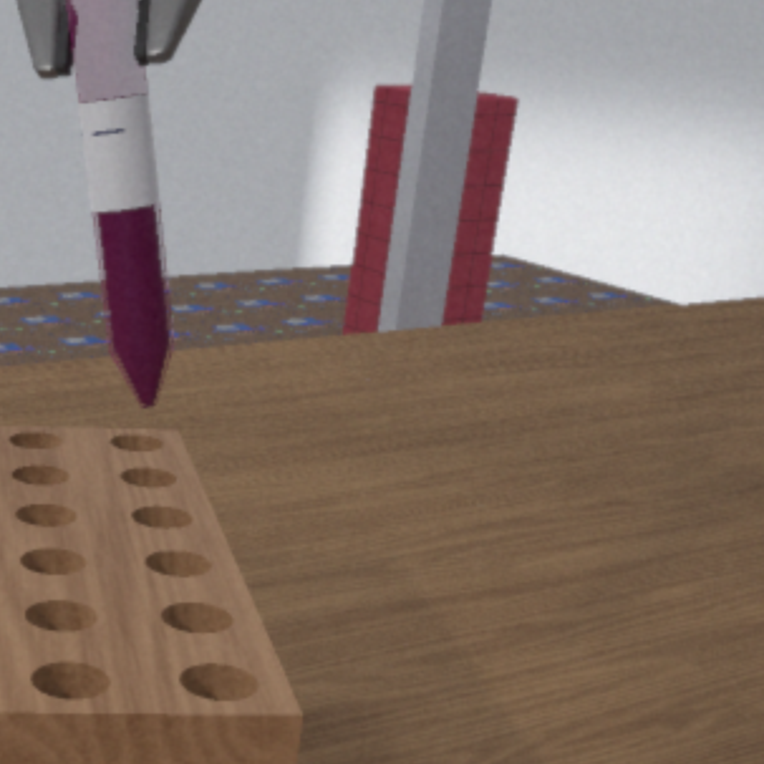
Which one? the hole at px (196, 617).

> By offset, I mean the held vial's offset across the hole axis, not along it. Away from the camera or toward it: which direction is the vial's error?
Away from the camera.

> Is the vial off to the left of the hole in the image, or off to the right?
It's off to the left.

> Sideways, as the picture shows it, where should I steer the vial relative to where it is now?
Further right

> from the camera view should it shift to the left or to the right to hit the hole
to the right

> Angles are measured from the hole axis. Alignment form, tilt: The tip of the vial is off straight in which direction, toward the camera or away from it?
The tip is off straight by 3° toward the camera.

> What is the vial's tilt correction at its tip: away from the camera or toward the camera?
The tip needs 3° away from the camera.

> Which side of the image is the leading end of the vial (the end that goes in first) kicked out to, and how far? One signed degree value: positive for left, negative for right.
-11°

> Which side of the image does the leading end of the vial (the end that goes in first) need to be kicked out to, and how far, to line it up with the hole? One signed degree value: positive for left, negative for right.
11°
